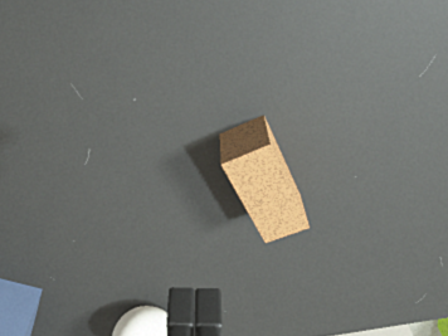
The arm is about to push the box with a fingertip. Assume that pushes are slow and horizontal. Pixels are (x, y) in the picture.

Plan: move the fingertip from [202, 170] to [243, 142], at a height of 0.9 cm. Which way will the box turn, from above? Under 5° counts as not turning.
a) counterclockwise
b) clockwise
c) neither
b
